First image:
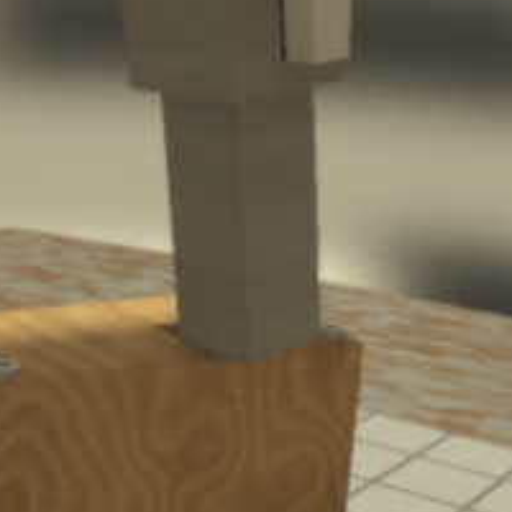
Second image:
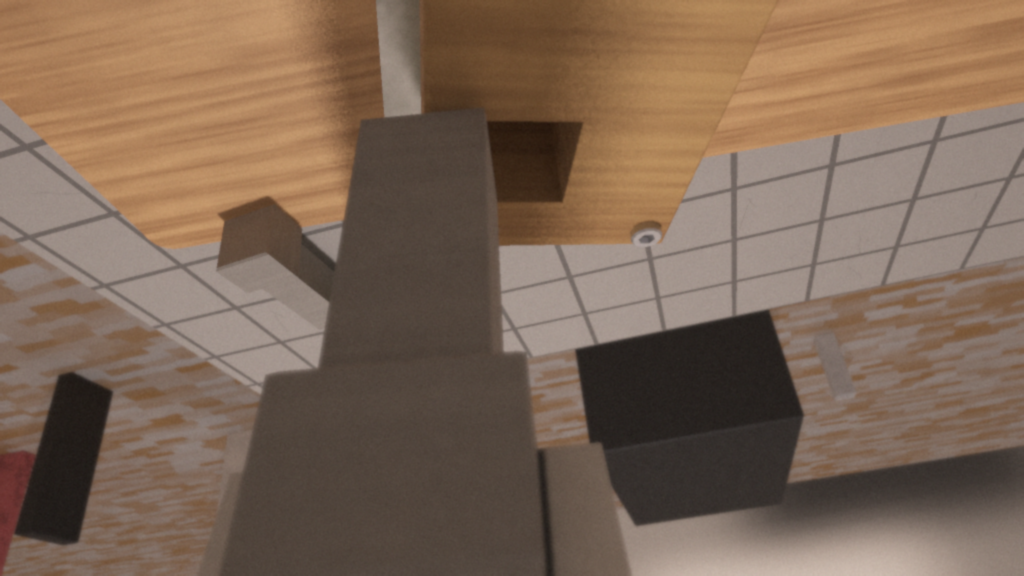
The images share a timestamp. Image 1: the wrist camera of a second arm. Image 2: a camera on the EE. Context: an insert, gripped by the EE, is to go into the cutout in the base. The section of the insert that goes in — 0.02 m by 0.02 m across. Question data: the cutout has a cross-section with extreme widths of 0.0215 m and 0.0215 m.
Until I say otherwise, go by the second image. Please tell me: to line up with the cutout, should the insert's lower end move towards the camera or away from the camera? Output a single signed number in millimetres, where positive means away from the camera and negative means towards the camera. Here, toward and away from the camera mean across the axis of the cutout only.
5.1
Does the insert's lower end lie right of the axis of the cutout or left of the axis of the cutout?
left
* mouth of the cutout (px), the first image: x=222, y=332
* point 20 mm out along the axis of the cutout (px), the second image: x=525, y=255
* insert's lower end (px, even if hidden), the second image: x=433, y=160
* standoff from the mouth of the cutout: 2.2 mm
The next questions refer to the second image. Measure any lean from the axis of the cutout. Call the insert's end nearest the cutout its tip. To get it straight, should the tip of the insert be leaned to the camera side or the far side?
Lean it 10° to the camera side.
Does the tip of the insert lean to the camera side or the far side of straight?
It leans to the far side, by 10°.
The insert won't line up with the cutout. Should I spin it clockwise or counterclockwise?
Spin it 10° clockwise.
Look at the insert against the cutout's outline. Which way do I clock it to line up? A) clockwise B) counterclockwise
A
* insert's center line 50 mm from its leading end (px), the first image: x=237, y=92
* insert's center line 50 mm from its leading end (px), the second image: x=420, y=412
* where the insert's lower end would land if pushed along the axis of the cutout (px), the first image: x=248, y=350
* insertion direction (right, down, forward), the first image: [-0.02, 0.93, 0.35]
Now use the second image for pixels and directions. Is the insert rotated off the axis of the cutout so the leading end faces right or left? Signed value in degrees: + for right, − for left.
2
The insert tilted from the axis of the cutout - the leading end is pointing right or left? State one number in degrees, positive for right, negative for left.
2
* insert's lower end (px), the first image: x=249, y=340
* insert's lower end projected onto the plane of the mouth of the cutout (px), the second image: x=432, y=150
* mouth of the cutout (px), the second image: x=514, y=164
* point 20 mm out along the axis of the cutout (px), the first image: x=226, y=239
